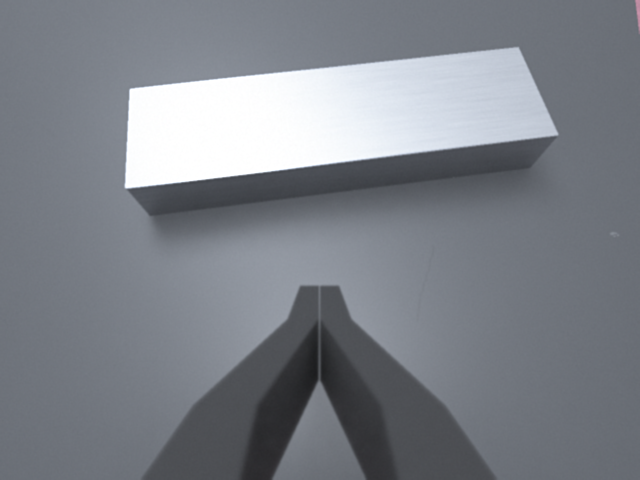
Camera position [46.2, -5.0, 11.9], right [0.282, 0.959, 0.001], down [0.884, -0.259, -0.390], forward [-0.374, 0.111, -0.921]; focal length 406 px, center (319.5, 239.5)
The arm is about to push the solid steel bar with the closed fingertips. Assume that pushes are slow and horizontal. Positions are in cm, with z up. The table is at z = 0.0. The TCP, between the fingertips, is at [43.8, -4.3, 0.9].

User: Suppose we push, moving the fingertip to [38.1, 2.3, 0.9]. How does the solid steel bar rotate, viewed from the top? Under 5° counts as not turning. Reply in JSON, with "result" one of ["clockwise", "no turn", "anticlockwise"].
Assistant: {"result": "anticlockwise"}

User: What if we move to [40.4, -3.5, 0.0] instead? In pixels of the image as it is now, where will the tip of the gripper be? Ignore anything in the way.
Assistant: [313, 212]
